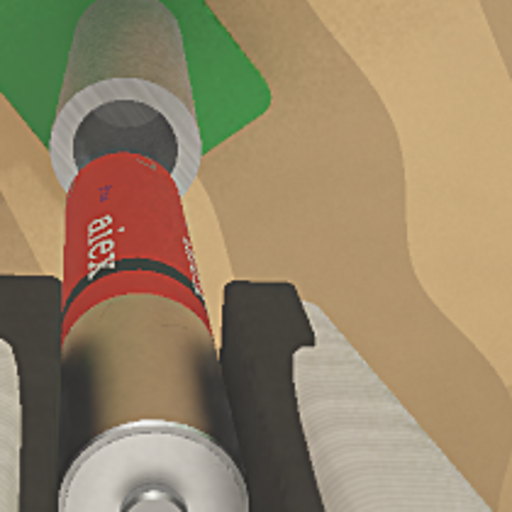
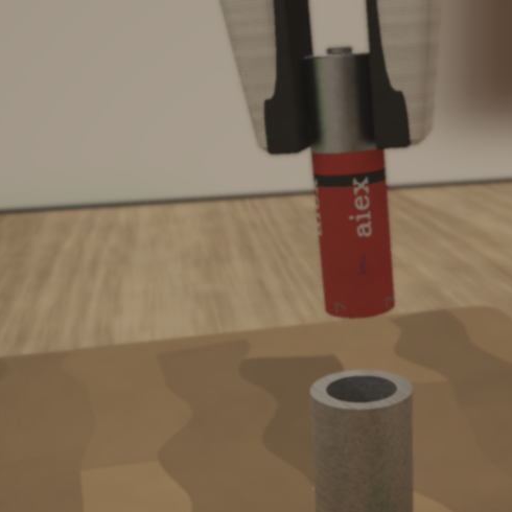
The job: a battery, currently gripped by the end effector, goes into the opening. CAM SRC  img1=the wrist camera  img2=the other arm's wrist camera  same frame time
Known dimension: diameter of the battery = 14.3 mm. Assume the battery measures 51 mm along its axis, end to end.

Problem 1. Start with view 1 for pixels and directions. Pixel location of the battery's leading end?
(123, 205)

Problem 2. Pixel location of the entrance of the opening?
(125, 149)

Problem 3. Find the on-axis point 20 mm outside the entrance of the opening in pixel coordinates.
(123, 213)

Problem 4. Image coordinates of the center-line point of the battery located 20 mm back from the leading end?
(131, 291)

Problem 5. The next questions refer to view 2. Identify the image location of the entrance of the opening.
(361, 388)

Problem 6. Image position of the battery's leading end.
(360, 308)

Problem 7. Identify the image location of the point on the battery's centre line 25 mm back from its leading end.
(350, 186)

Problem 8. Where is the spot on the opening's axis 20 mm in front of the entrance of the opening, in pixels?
(359, 297)

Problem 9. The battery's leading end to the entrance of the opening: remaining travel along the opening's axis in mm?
17 mm

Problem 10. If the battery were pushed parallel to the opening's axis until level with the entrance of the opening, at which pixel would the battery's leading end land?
(362, 388)

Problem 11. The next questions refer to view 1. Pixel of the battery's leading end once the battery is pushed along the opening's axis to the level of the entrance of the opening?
(124, 151)

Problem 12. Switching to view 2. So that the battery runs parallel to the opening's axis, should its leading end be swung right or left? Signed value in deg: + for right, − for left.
-3.1

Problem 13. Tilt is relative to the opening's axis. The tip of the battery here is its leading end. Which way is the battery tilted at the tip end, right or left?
Right

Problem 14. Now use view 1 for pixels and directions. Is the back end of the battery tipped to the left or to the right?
right
